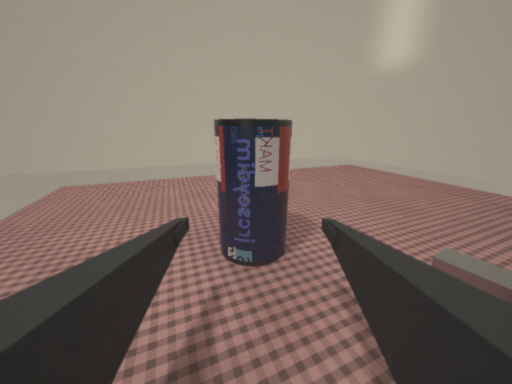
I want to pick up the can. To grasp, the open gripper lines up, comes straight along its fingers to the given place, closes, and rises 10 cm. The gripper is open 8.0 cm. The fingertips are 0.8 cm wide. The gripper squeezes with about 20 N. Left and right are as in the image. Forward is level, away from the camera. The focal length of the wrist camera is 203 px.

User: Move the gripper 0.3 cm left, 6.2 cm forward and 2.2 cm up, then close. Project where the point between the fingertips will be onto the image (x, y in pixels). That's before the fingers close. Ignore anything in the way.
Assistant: (252, 167)

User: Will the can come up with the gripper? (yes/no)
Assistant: yes
